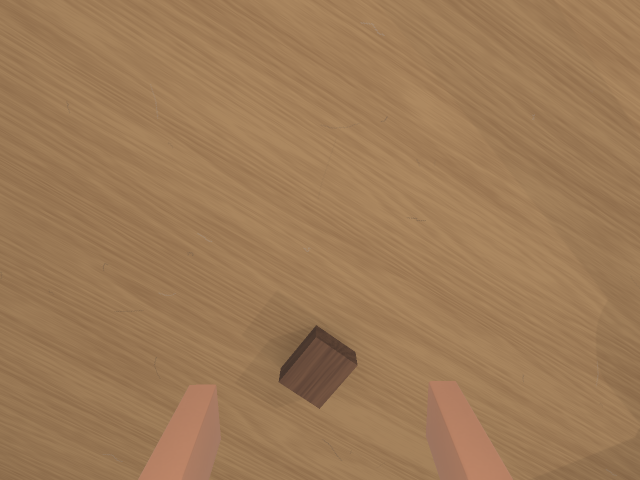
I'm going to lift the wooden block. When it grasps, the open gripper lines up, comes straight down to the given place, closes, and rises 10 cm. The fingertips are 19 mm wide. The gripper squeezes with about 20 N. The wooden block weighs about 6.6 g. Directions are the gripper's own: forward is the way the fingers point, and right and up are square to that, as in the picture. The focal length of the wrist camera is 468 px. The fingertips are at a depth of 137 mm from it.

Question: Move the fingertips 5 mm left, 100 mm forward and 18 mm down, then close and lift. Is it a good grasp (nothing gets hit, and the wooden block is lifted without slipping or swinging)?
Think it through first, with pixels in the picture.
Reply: Open fingertips: [251, 320] and [371, 318]
Their height above the table: 4 mm
Way in: clear.
The fingers overlap it by 9 mm from their tips.
They meet a corner or a slope.
That's too steep for friction to hold.
Answer: No

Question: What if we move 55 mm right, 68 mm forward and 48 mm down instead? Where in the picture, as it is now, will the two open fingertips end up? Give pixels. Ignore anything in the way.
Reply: [377, 408] and [509, 406]
